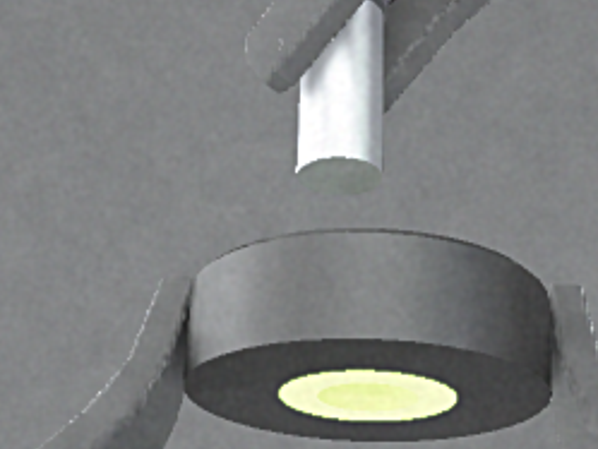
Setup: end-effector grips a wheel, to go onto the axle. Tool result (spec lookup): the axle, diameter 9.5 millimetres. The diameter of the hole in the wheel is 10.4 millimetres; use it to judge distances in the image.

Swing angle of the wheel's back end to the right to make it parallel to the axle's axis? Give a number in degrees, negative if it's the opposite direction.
1
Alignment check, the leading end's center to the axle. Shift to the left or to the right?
left
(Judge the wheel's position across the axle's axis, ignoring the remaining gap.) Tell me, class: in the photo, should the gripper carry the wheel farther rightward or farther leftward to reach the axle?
It should carry it farther leftward.
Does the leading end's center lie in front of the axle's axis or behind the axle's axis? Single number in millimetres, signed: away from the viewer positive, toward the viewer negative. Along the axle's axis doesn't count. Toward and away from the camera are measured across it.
-1
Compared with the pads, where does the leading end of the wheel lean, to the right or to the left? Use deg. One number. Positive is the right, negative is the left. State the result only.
0
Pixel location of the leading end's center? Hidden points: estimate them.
(371, 297)
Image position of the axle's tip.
(339, 176)
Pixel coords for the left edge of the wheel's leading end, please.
(194, 291)
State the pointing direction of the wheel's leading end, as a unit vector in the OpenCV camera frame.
[0.02, -0.92, 0.38]
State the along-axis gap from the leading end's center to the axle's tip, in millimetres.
15
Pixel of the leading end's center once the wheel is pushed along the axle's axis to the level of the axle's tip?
(372, 173)
